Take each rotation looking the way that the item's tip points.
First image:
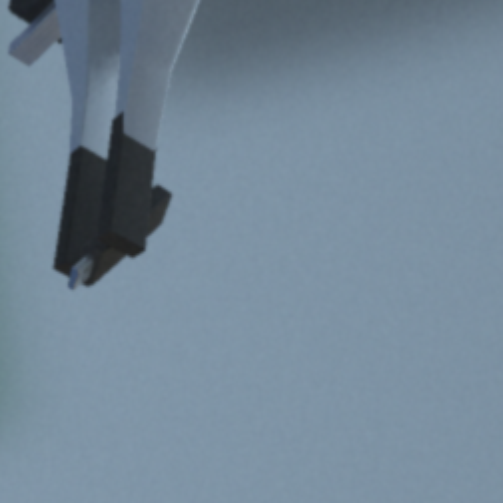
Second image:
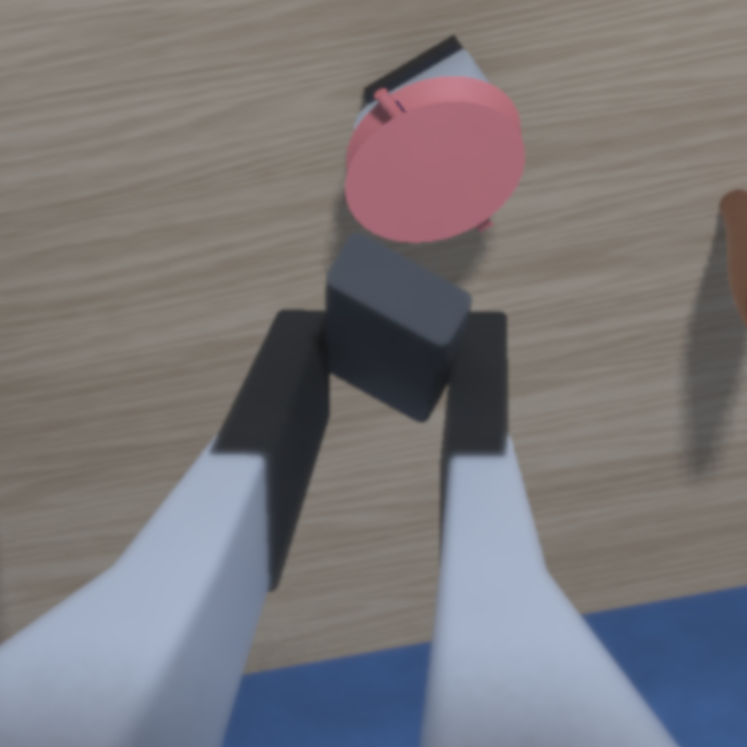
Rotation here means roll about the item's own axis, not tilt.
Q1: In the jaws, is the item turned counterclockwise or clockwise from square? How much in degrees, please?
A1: Clockwise, 28°
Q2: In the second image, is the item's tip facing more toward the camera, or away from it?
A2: Away
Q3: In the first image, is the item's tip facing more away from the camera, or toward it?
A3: Toward
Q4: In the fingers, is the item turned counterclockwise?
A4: No
